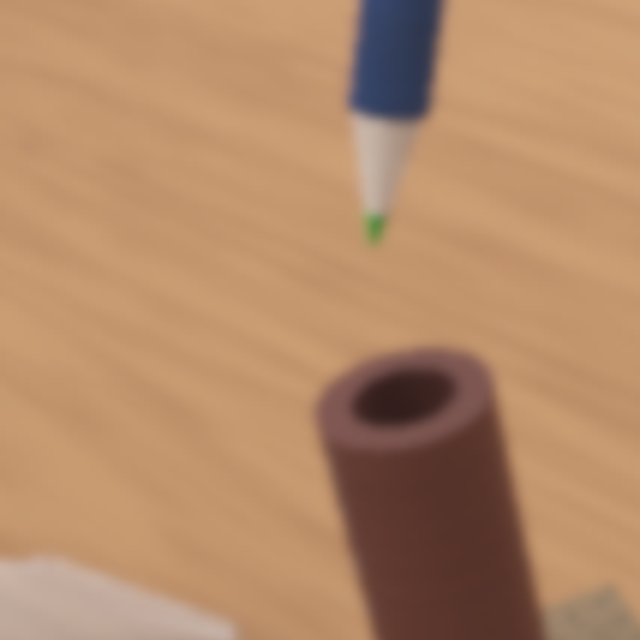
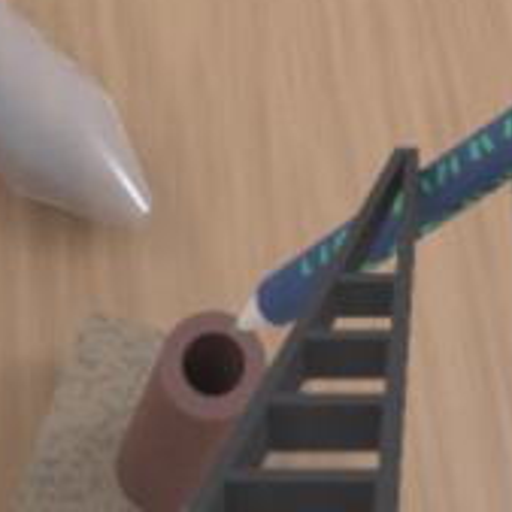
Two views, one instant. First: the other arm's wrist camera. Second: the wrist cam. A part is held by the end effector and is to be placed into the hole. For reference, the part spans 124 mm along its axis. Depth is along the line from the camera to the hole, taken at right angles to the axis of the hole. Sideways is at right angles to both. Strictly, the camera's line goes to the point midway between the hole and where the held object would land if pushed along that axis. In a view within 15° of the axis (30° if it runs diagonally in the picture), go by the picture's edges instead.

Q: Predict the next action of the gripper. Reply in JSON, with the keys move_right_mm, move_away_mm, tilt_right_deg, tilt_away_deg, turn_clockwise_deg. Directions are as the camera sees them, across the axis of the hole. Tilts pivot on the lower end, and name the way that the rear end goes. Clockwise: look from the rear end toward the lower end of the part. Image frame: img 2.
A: {"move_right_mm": -0.4, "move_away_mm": 1.5, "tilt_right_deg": -18, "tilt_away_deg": -8, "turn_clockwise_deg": 0}
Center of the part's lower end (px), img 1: [373, 243]
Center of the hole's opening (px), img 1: [403, 396]
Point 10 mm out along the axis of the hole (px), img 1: [382, 304]
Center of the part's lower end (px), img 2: [233, 330]
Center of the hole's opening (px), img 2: [213, 364]
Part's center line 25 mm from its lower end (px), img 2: [326, 268]
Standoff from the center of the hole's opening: 16.9 mm
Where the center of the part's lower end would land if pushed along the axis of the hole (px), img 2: [211, 373]
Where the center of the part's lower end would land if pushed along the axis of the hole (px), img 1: [409, 404]

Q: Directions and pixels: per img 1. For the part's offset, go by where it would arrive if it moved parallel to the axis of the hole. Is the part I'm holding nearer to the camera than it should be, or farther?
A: It's nearer than it should be.

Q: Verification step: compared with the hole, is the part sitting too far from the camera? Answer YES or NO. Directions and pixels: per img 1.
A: NO
